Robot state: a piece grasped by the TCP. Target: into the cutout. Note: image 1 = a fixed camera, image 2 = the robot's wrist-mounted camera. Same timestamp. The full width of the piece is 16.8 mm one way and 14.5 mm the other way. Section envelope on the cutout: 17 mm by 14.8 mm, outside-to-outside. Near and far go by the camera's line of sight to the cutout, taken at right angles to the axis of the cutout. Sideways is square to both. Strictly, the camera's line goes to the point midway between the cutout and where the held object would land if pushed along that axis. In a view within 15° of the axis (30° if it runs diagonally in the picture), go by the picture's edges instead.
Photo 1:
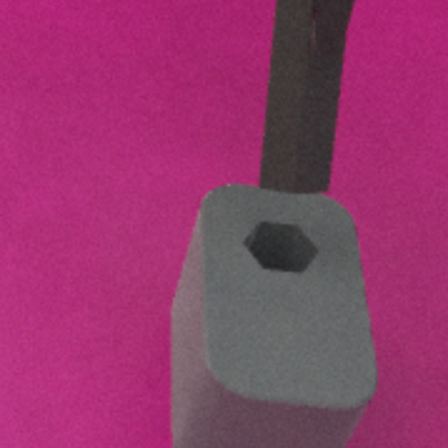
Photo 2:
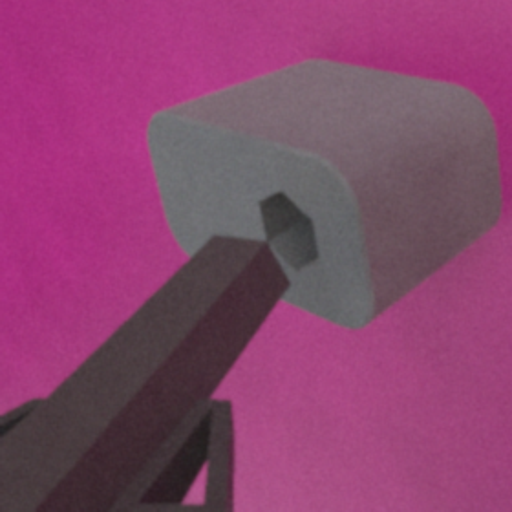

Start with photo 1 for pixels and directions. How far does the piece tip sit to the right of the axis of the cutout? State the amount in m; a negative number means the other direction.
-0.0021
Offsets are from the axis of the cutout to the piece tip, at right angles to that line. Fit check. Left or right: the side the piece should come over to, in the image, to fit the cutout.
Right
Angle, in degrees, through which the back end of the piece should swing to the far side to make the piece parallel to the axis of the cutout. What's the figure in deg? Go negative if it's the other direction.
-29
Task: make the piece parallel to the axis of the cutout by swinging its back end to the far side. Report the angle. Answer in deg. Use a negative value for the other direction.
-29
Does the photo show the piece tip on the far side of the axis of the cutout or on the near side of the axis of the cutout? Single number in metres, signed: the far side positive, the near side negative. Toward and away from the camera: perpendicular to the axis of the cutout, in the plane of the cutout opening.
0.0051
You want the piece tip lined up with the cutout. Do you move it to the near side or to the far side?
near side
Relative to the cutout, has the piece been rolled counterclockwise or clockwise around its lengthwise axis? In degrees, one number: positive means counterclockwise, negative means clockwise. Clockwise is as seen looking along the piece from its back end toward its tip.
21
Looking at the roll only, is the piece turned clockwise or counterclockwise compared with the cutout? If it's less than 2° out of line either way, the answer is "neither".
counterclockwise
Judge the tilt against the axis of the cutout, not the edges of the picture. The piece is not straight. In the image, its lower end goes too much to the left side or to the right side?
right
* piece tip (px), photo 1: (293, 185)
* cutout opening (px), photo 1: (280, 246)
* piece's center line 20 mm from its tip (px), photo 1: (302, 94)
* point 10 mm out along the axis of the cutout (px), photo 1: (292, 216)
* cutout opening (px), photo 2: (288, 231)
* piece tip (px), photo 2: (239, 277)
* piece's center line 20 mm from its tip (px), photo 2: (174, 354)
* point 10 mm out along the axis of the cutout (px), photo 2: (239, 259)
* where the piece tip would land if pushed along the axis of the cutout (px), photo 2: (308, 237)
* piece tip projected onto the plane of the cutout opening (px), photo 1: (277, 229)
